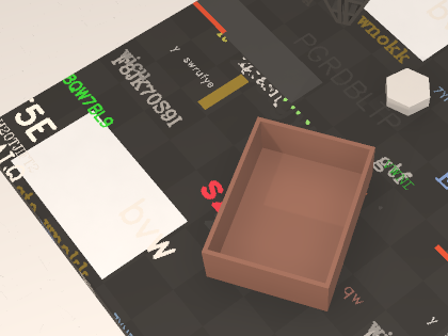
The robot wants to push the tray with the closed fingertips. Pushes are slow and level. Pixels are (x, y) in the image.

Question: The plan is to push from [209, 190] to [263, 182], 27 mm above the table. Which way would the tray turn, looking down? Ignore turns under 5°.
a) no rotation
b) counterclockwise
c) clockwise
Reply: c
